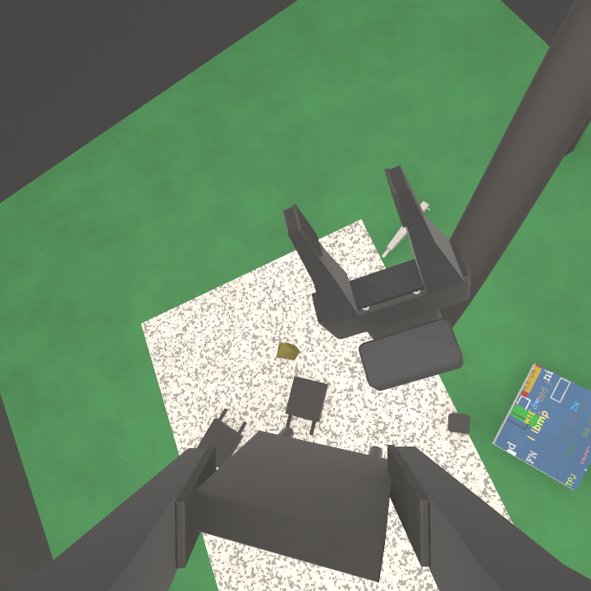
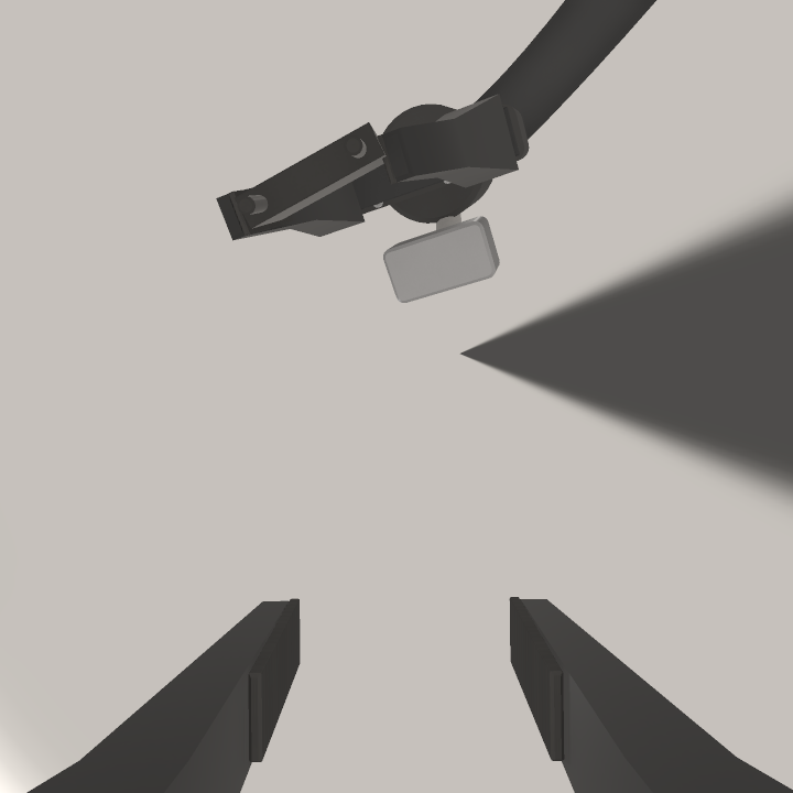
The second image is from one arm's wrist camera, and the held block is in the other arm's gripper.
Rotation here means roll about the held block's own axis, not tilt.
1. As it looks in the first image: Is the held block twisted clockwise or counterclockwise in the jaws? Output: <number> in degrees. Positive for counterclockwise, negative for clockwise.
-8.8

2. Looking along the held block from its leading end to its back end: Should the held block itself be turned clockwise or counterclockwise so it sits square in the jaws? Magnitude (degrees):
8.8 deg clockwise
